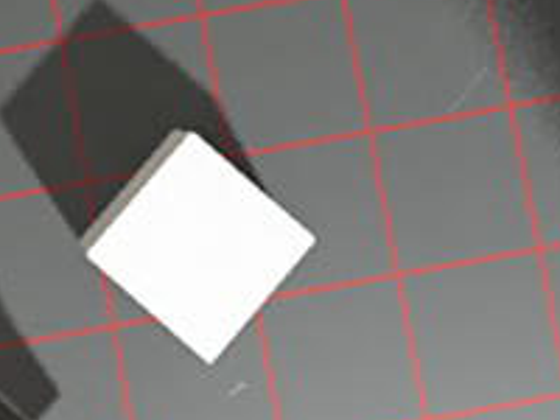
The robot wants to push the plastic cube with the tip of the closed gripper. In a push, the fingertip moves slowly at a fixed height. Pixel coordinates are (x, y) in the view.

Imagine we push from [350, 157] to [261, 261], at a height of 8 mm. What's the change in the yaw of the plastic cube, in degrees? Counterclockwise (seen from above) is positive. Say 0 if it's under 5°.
-17
